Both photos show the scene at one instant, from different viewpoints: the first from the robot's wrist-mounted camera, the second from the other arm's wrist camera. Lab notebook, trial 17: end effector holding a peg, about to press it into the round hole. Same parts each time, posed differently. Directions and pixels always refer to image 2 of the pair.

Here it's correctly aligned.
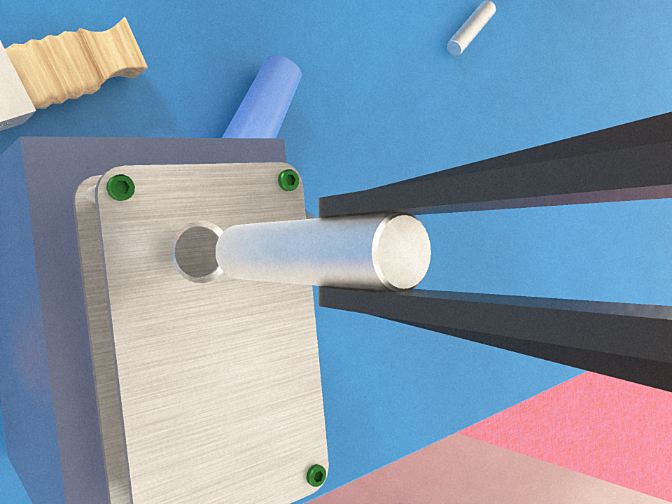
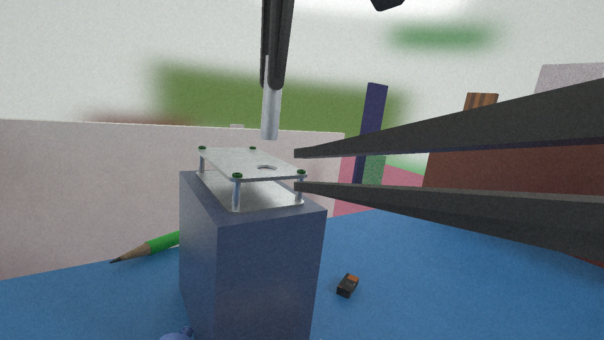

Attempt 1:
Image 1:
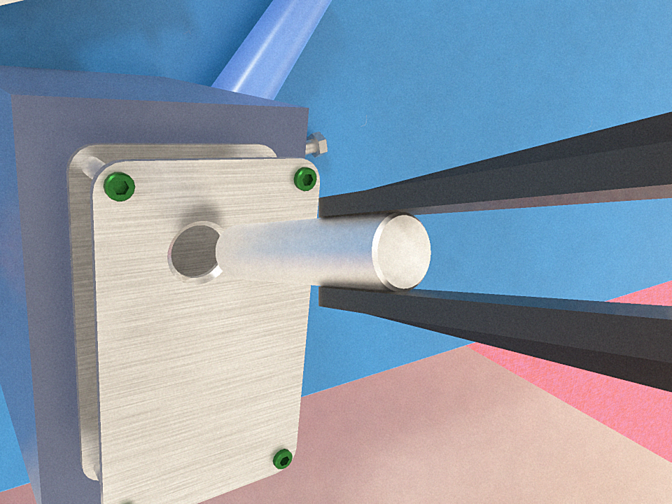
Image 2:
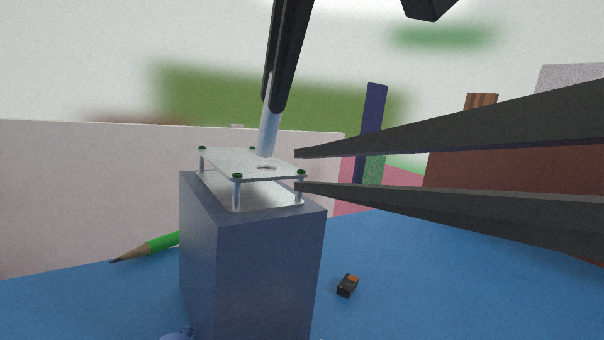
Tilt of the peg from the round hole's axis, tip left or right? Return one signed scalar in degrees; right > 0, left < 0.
-7
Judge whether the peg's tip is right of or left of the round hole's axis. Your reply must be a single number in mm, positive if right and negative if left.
-2.9
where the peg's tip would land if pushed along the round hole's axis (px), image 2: (262, 169)

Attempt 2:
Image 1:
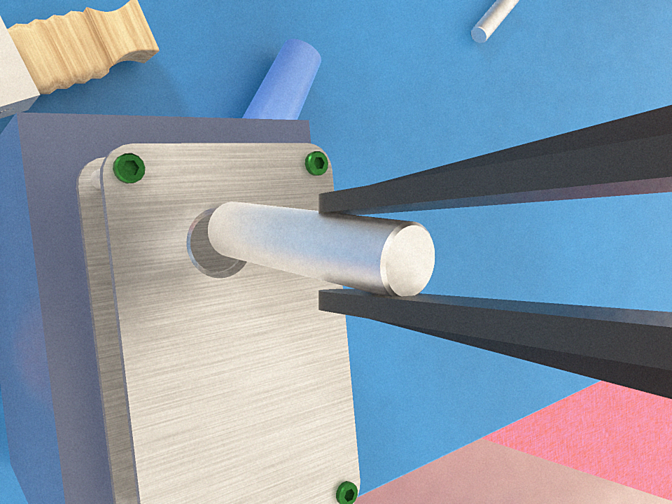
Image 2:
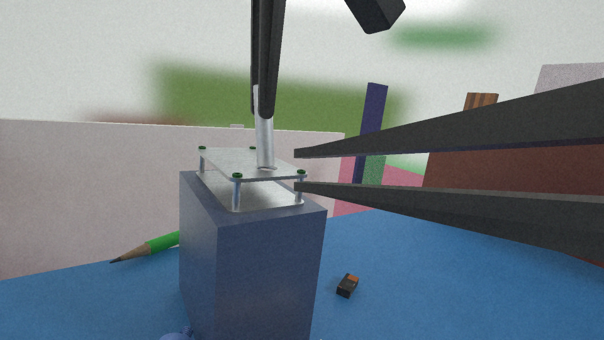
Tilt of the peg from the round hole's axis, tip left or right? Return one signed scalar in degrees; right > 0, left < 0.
7
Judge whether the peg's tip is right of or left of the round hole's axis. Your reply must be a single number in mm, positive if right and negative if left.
-0.5
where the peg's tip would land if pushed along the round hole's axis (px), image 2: (265, 168)

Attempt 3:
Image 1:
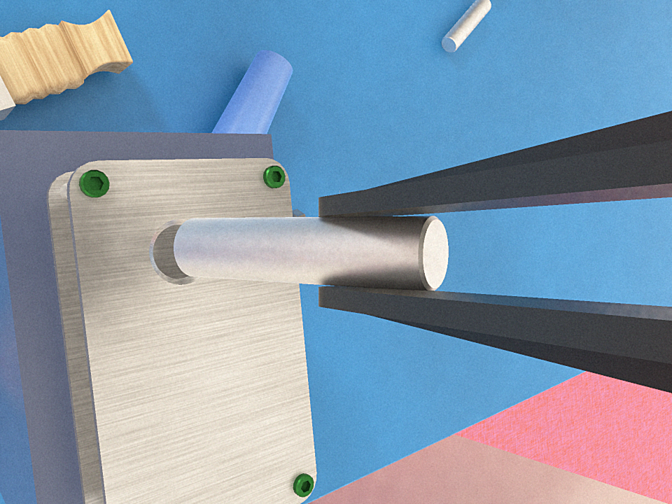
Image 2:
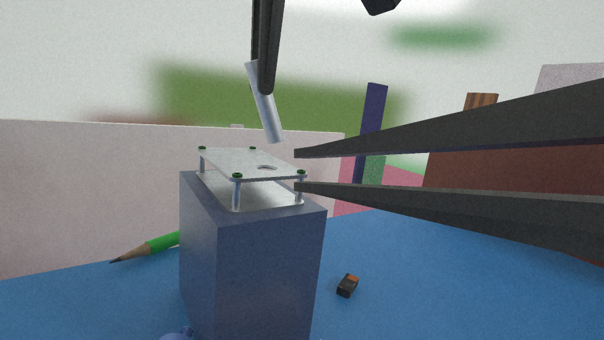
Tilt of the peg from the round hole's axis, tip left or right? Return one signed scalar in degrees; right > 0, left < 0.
21
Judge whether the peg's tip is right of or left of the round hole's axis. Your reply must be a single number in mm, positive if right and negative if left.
5.7
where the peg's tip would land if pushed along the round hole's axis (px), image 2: (274, 167)

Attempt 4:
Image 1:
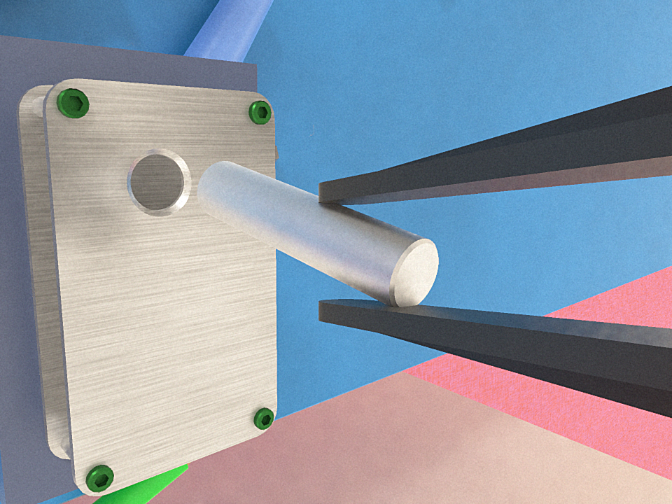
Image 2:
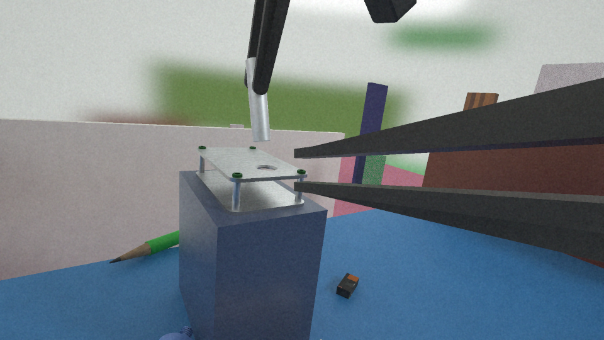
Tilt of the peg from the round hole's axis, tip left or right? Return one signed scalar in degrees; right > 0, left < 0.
9
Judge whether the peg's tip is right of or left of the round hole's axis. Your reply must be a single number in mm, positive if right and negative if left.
-4.9
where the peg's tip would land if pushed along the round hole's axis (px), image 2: (259, 167)
